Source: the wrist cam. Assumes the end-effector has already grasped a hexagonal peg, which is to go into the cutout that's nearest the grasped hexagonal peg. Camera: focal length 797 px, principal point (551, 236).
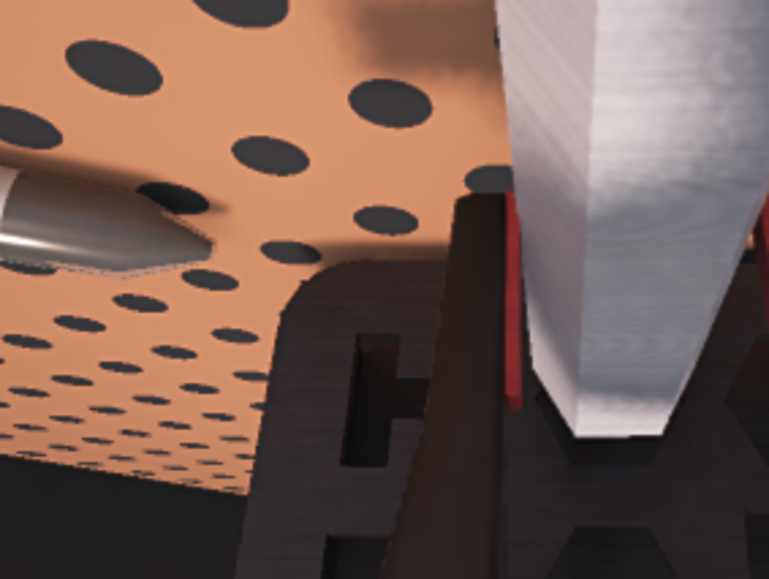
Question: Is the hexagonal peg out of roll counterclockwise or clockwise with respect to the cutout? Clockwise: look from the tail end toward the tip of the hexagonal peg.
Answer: Counterclockwise

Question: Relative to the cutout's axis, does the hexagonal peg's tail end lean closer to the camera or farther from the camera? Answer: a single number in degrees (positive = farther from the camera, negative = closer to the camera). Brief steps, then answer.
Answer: If it were straight, the hexagonal peg would be seen about 18° from end-on
It's seen about 20° from end-on
Its tail end leans 20 - 18 = 2° farther from the camera, so its tip points closer to the camera
So: 2

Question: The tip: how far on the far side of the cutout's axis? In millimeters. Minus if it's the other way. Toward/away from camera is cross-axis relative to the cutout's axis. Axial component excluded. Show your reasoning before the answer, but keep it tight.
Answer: Tip at (614, 365), cutout at (609, 399)
Gap along the axis ≈ 18.5 mm
Pushed straight in, it lands at (609, 392)
Its miss has a component of 7.2 px farther from the camera
Scale that way ≈ 4.69 px/mm
Offset = 7.2 / 4.69 = 1.5 mm
So: 1.5
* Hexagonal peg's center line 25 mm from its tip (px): (622, 313)
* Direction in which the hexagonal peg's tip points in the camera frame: [0.01, 0.48, 0.88]
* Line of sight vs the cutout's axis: 15 degrees
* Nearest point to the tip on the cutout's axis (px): (614, 373)
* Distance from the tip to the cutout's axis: 1.6 mm
